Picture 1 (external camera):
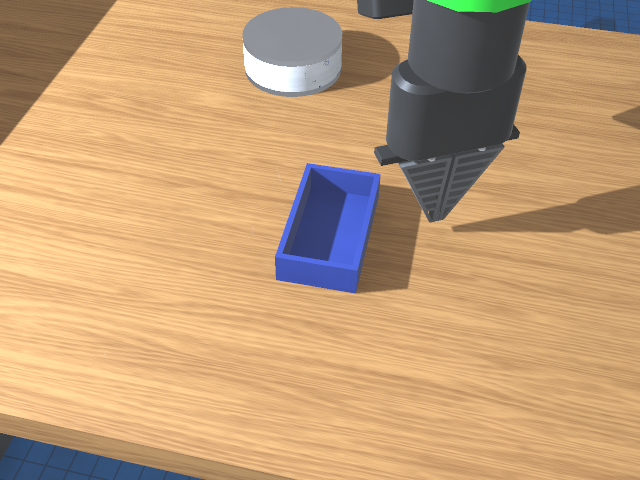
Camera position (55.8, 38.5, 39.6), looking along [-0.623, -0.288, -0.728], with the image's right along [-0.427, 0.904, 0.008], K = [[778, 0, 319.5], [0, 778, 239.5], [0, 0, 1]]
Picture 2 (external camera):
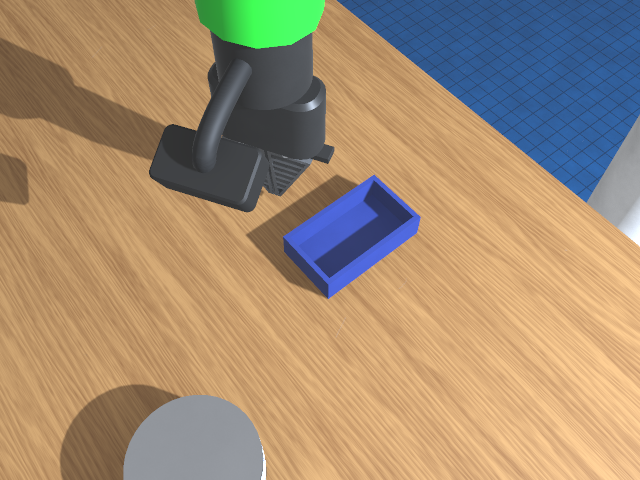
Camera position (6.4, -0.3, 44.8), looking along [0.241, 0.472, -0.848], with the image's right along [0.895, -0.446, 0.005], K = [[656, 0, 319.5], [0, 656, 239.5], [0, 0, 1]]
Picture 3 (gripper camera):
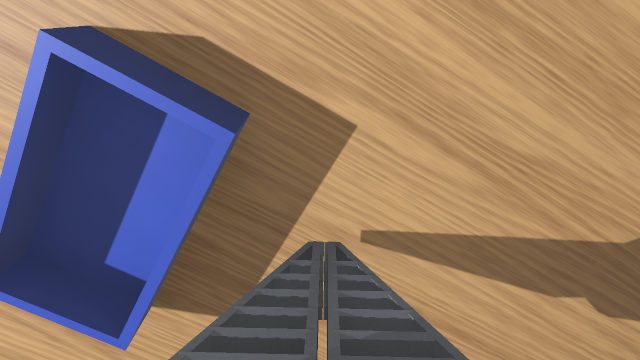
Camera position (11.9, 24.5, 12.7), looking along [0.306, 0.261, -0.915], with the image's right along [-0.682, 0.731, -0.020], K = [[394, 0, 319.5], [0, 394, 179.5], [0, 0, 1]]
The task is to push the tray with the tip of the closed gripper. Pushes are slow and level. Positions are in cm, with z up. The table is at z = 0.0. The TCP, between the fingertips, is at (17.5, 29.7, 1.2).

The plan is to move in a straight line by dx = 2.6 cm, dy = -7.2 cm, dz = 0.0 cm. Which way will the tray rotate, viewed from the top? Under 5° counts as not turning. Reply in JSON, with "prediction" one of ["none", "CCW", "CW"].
{"prediction": "CCW"}
